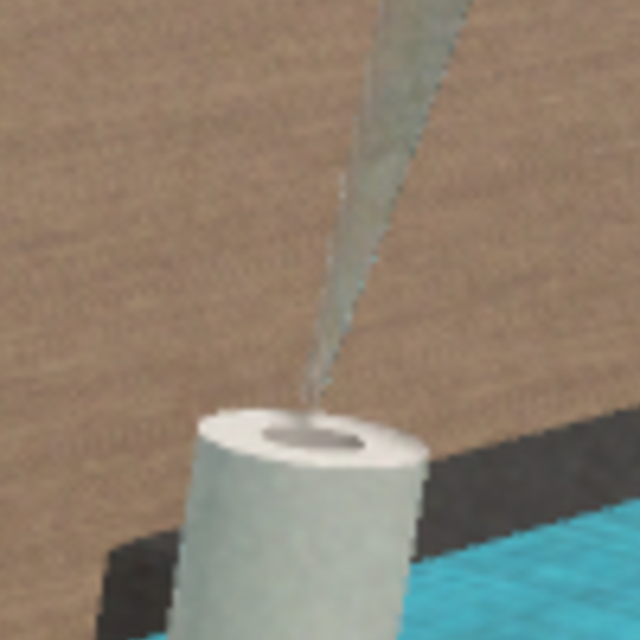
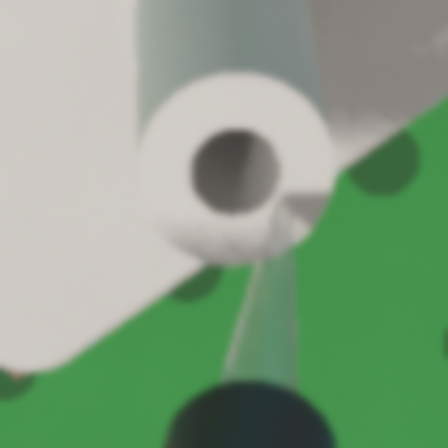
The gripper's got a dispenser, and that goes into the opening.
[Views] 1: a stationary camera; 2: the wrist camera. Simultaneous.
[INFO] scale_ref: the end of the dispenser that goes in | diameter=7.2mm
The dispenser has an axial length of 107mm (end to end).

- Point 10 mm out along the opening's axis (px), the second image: (239, 223)
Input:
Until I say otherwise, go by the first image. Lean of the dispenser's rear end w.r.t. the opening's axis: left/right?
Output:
Right
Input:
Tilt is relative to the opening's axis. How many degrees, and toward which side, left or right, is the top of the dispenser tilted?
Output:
7 degrees, right
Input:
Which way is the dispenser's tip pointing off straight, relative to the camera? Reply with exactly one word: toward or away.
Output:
away
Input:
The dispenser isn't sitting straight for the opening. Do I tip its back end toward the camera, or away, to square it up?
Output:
Away
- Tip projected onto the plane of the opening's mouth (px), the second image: (281, 199)
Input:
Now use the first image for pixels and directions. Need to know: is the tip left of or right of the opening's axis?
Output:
Left
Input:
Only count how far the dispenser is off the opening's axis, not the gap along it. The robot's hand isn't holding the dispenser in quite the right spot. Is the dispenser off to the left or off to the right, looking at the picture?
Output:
It's off to the left.
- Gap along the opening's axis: 1.5 mm
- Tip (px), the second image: (282, 207)
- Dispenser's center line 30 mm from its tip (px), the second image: (257, 397)
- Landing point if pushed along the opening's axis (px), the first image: (305, 423)
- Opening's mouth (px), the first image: (313, 438)
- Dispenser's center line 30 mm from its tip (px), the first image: (418, 22)
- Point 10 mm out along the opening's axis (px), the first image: (333, 308)
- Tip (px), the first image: (308, 403)
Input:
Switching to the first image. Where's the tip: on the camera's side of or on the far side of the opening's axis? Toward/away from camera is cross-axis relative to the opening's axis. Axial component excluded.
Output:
Far side
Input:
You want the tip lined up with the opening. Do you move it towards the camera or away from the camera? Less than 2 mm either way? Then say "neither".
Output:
Towards
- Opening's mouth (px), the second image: (235, 172)
